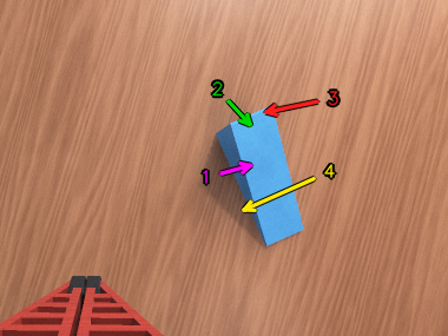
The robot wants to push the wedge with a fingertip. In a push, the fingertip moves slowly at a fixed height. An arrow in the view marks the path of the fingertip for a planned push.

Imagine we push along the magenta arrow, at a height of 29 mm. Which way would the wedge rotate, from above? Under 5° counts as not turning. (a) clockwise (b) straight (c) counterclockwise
b
